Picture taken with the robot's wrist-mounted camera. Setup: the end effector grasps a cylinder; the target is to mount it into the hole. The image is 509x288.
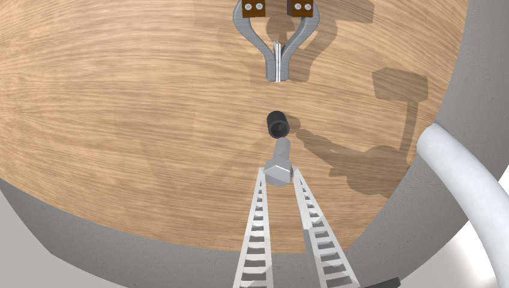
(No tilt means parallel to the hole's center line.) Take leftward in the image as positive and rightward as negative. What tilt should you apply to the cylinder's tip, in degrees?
13°
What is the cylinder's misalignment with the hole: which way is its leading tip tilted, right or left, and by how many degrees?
Right, 13 degrees
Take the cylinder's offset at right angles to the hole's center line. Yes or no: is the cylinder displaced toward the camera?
No
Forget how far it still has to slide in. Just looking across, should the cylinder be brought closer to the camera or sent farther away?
closer
